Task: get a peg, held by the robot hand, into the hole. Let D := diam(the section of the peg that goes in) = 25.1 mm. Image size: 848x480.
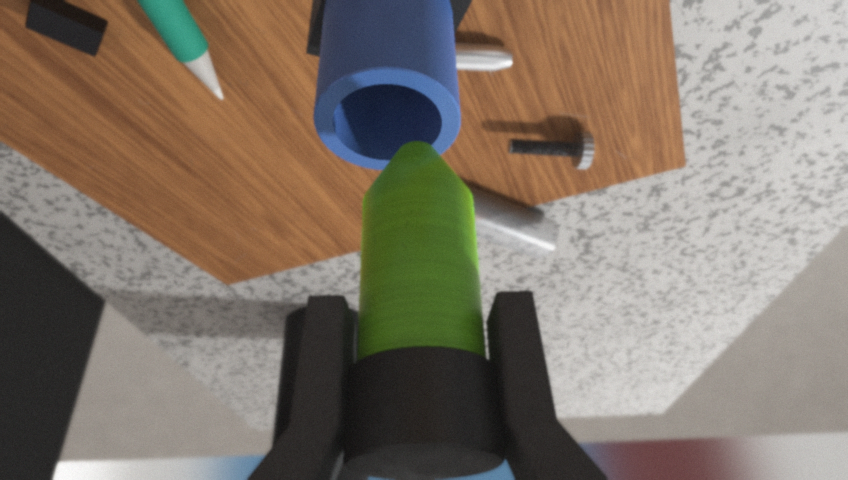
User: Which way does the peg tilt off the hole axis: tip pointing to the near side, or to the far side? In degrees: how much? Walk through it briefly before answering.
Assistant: Tip at [416, 153]
50 mm back along its center line: [421, 350]
If it were straight, that would be at [421, 349]
The difference has a component of 0.3 px to the far side
At about 1.93 px/mm, that's 0.3 / 1.93 = 0.2 mm
Its rear end leans asin(0.2 / 50) = 0° that way
Answer: 0 deg
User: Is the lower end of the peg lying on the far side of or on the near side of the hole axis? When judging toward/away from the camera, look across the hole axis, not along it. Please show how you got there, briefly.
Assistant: Tip at [416, 153], hole at [387, 125]
Gap along the axis ≈ 5.7 mm
Pushed straight in, it lands at [416, 136]
Its miss has a component of 11.3 px to the far side
Scale that way ≈ 2.84 px/mm
Offset = 11.3 / 2.84 = 4.0 mm
Answer: Far side
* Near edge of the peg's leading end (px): [417, 141]
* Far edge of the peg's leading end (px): [416, 166]
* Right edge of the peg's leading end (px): [435, 153]
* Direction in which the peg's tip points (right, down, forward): [-0.02, -0.84, 0.54]
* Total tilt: 0 deg
